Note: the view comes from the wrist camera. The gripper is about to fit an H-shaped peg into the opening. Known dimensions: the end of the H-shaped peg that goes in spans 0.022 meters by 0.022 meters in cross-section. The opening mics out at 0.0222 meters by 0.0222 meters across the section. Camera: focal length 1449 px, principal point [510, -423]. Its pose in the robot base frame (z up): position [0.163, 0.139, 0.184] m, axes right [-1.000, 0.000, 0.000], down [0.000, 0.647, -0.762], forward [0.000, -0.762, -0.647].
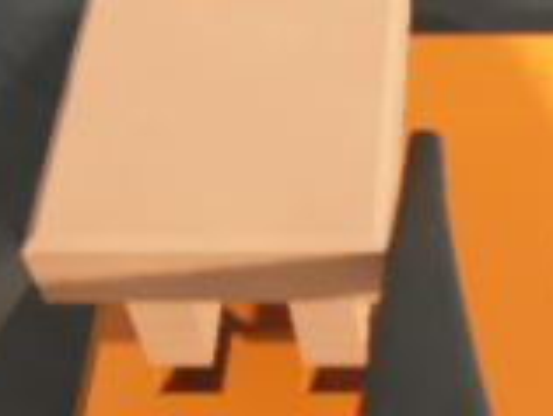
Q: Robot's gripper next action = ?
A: It's lined up and straight, so guide it straight in.
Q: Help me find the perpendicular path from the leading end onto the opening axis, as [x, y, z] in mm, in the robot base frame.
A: [0.0, 0.1, 0.0]
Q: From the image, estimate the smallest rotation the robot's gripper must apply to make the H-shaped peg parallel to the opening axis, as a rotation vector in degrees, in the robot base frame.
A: [0, 0, 0]
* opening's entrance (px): [276, 282]
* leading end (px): [271, 260]
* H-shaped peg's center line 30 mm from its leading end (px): [237, 117]
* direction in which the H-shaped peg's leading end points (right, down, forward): [0.00, 0.76, 0.65]
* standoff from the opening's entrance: 5.0 mm
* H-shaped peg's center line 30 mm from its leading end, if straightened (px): [238, 117]
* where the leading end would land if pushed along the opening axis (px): [276, 281]
